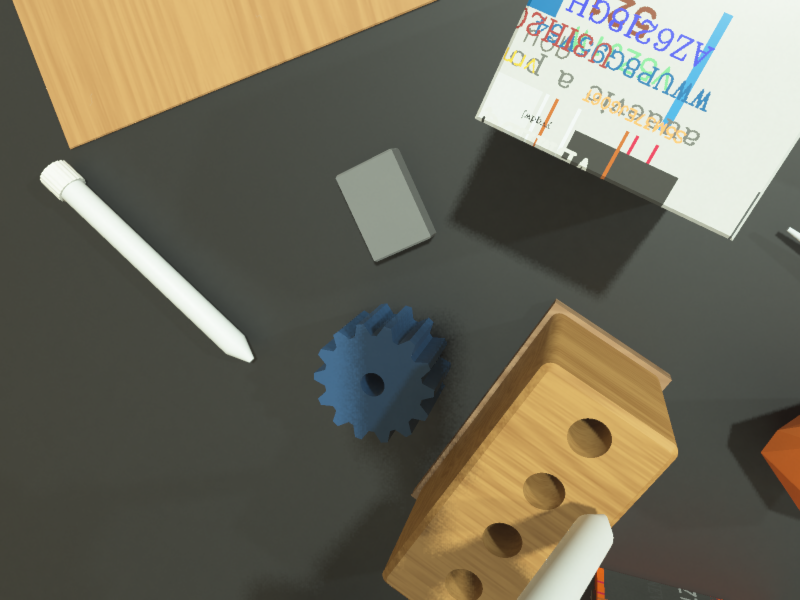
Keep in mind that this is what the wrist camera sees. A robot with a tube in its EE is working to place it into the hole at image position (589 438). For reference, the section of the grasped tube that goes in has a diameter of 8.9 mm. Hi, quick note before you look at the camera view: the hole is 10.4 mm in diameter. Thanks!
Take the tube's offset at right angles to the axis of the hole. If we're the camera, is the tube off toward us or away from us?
away from us
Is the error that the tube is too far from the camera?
Yes
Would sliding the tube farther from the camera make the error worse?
Yes
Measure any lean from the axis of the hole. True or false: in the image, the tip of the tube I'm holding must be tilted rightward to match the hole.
False
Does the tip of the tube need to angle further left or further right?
Further left
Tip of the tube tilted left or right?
Right
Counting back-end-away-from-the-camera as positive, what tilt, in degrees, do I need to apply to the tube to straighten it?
7 degrees
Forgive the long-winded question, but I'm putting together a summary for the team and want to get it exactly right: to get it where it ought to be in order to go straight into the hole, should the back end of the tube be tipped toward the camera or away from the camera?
Away
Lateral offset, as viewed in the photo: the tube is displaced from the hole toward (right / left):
Right
